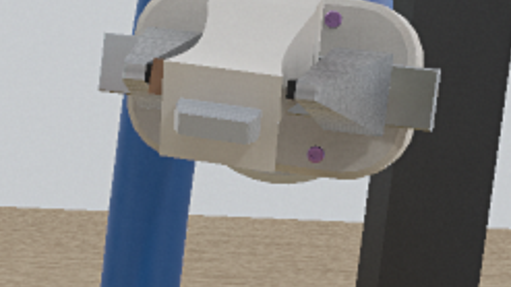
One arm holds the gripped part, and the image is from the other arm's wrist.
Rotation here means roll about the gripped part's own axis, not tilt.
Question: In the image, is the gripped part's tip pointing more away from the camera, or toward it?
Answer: toward

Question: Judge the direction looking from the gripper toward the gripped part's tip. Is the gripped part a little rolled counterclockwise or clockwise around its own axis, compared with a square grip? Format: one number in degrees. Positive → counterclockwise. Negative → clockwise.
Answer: 1
